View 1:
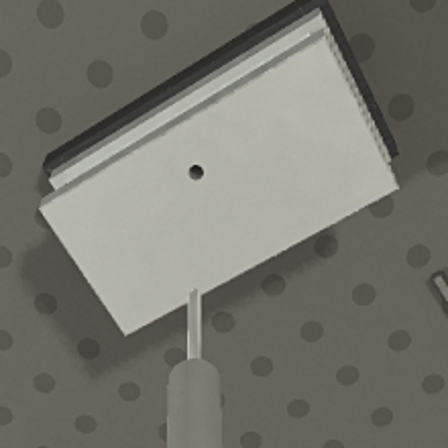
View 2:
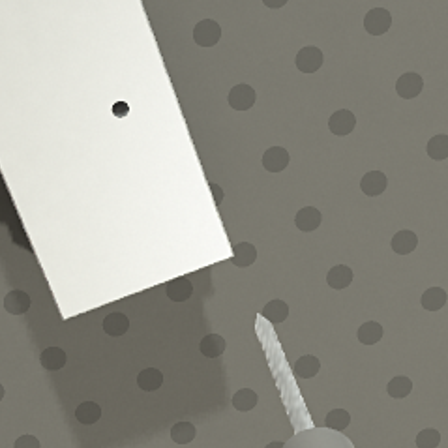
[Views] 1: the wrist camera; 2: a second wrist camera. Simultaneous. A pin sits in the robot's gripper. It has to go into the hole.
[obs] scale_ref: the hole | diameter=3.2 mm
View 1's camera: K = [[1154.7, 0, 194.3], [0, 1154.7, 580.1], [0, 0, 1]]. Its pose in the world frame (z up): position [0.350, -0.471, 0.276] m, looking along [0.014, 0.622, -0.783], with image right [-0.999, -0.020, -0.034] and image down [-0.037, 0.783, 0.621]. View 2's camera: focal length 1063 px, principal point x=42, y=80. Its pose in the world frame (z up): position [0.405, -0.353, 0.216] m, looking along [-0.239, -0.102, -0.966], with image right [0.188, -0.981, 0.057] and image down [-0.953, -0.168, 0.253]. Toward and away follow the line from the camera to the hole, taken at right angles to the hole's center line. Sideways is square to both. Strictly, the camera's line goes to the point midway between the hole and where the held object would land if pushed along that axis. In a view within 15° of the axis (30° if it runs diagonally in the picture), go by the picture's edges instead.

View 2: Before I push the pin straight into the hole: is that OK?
No. Tilt the pin's tail end 3.5° to the right, pivoting on its leading end. Shift the pin 0.4 cm to the left and 0.6 cm toward the viewer. Then push it straight in.
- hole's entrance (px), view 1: x=195, y=172
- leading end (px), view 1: x=194, y=288
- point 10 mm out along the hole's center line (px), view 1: x=194, y=189
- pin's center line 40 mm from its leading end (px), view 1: x=194, y=433
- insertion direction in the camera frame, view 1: [0.03, -0.62, 0.78]
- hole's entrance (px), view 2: x=120, y=109
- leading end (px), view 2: x=258, y=314
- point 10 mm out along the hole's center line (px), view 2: x=128, y=125
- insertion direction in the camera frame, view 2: [-0.06, -0.25, 0.97]
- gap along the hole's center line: 7.3 cm
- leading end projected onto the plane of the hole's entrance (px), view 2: x=156, y=126
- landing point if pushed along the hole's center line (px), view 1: x=206, y=138

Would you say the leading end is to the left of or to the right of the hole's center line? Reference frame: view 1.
right

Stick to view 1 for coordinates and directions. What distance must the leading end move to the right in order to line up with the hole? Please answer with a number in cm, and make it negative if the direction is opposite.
-0.2
